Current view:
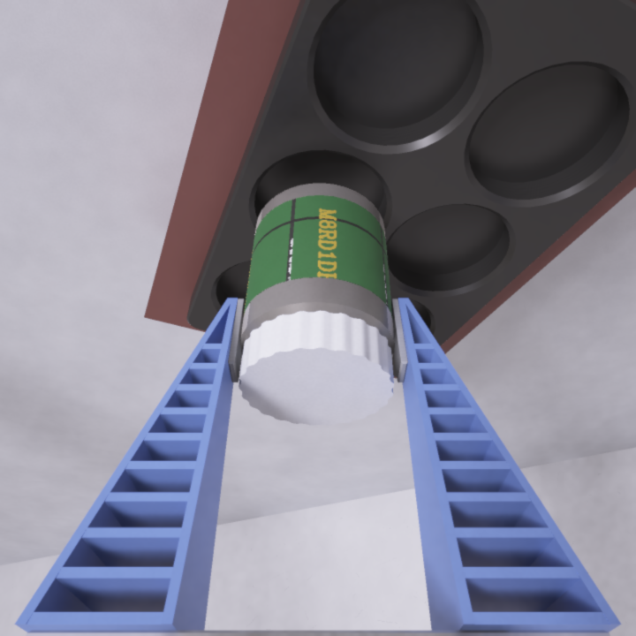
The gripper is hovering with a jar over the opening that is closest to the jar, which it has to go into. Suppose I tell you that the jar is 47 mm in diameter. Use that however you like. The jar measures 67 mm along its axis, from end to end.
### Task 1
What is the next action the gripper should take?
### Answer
It's lined up and straight, so guide it straight in.
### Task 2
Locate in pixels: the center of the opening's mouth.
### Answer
(320, 212)
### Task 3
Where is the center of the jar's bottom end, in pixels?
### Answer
(320, 231)
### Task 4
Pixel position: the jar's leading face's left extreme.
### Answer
(262, 231)
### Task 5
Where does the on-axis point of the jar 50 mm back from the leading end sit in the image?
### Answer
(317, 343)
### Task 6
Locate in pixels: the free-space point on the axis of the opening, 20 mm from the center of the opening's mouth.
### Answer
(320, 249)
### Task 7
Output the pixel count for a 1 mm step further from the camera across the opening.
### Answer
2.0
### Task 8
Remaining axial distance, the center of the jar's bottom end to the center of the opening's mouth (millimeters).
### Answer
11.8 mm
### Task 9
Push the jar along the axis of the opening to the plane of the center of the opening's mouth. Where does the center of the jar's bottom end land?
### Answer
(320, 210)
